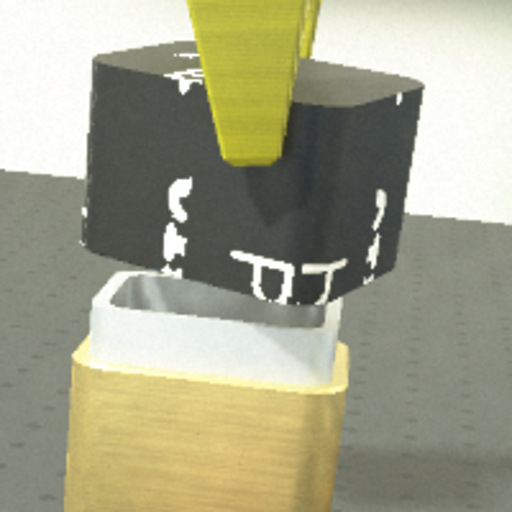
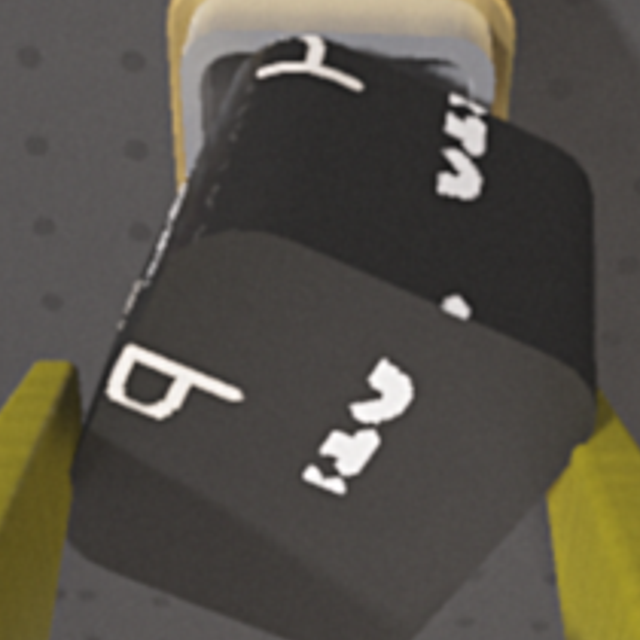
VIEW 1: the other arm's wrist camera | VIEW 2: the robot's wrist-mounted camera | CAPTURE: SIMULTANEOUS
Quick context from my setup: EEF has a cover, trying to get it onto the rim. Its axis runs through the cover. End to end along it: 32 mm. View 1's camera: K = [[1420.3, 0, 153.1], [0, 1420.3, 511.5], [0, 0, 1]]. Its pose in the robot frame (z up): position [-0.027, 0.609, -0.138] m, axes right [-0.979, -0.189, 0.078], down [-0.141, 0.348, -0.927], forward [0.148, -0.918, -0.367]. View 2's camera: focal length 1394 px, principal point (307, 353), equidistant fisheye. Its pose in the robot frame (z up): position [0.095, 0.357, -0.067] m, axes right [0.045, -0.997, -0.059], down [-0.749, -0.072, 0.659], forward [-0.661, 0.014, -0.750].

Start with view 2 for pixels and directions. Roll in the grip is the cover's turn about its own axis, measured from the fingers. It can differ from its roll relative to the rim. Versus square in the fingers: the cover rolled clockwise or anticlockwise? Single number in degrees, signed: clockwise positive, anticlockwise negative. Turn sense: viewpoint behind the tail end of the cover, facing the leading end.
+23.6
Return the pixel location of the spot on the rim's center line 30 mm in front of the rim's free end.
(321, 381)
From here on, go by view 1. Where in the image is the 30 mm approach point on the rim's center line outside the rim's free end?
(237, 129)
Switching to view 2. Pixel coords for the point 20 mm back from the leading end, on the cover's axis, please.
(322, 387)
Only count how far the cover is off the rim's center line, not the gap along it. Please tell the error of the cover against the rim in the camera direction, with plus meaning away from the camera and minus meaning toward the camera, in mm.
+2.2 mm
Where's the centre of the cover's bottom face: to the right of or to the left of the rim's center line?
Right
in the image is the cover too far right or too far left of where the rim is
too far right
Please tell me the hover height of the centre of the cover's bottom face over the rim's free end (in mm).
8.1
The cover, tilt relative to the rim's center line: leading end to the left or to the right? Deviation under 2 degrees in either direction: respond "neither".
Right
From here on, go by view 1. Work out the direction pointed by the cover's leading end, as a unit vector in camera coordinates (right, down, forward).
[-0.08, 0.89, 0.45]
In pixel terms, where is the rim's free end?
(221, 299)
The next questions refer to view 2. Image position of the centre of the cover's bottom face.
(348, 261)
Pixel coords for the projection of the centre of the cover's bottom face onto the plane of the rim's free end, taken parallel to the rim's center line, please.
(350, 218)
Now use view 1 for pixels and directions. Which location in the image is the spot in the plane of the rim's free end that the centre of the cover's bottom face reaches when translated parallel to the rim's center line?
(234, 299)
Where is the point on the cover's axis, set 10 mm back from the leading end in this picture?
(245, 199)
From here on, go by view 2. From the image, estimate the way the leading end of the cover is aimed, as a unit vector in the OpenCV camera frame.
[0.15, -0.67, 0.73]
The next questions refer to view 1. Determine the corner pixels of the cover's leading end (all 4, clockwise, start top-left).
(63, 246), (180, 206), (409, 262), (311, 313)
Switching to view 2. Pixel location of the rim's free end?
(335, 201)
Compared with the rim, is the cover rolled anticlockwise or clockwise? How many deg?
23.7 degrees clockwise
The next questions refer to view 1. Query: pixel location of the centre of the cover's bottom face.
(239, 254)
